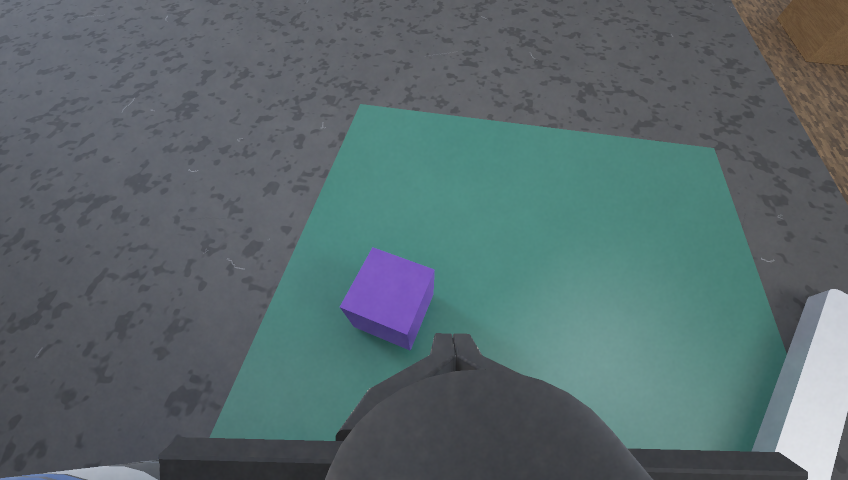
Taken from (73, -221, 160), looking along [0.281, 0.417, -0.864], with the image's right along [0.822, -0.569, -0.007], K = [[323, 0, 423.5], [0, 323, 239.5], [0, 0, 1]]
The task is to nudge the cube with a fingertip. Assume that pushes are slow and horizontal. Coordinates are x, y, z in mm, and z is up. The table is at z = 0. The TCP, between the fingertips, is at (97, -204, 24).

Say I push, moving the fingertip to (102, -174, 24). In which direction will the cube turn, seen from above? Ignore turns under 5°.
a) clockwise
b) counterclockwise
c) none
b

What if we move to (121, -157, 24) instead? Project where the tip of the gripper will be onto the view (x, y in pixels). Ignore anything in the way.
(432, 239)

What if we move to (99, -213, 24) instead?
(470, 366)
